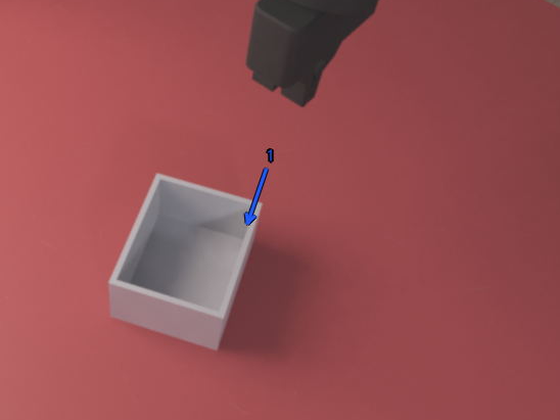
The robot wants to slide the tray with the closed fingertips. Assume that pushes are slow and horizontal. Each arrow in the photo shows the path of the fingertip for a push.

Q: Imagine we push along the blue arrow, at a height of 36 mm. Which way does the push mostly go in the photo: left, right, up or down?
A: down

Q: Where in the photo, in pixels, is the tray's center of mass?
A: (185, 263)

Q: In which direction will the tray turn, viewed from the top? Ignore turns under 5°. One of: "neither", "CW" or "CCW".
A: CW
